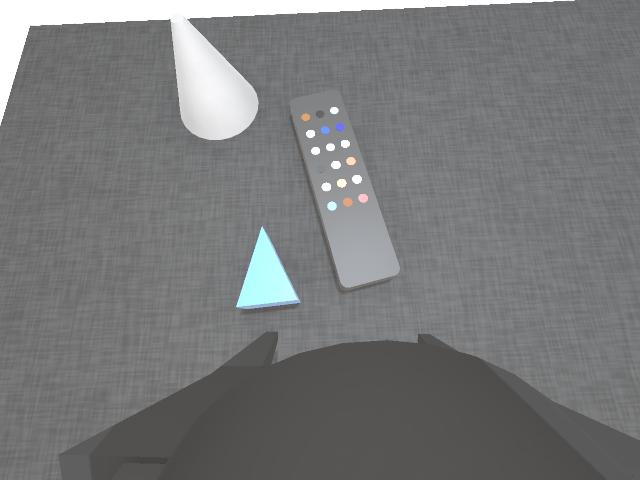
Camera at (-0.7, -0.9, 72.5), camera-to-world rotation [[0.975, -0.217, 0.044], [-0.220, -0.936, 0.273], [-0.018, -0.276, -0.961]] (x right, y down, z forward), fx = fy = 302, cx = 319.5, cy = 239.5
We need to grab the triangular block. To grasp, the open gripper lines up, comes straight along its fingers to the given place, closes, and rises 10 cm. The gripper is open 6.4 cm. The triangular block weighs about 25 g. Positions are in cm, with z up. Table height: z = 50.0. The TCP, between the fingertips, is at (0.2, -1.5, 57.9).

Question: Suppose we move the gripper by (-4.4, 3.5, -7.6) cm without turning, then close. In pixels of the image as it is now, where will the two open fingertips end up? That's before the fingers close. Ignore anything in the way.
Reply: (226, 297) and (314, 298)

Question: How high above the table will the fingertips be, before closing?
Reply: 0.3 cm

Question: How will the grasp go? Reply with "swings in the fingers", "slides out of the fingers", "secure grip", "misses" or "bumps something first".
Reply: secure grip
